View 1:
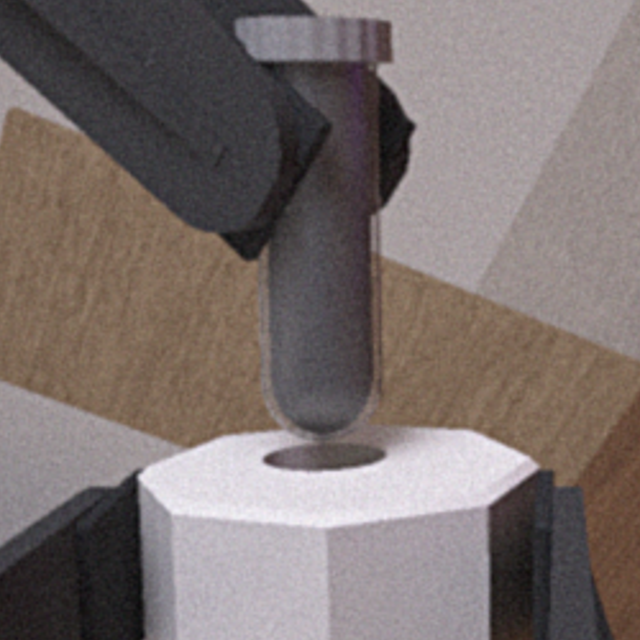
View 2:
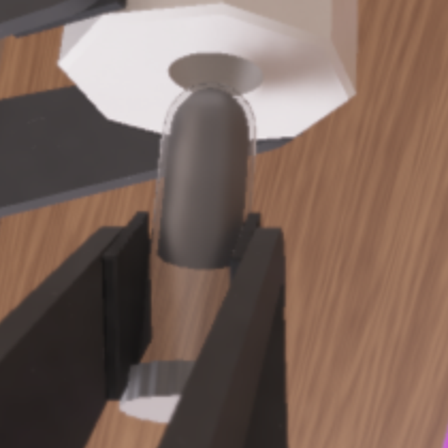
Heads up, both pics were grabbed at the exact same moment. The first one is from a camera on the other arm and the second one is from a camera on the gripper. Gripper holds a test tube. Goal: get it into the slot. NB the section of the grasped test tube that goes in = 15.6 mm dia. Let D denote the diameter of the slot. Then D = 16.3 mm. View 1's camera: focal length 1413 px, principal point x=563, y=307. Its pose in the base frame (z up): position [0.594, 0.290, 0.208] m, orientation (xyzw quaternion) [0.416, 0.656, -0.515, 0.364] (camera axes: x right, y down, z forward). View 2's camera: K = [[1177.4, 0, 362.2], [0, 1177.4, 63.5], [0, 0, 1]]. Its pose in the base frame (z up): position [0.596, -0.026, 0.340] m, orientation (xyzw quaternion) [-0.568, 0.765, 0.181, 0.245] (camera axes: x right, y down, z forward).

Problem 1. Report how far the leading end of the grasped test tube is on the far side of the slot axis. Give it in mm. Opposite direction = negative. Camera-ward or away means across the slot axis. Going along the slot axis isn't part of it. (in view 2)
+0.1
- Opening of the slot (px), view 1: x=325, y=456
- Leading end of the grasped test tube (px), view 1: x=323, y=438
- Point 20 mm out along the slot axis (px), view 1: x=321, y=305
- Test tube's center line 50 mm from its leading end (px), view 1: x=314, y=51
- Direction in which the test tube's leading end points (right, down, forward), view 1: [0.00, 0.99, 0.13]
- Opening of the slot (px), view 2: x=215, y=75
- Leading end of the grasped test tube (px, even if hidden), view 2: x=213, y=88
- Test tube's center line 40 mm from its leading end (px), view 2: x=193, y=320
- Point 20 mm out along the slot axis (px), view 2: x=206, y=183
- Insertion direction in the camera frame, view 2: [0.01, -0.88, 0.48]
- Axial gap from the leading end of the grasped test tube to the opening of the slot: 2.5 mm
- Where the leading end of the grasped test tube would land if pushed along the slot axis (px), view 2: x=214, y=75
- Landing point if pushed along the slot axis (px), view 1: x=324, y=457
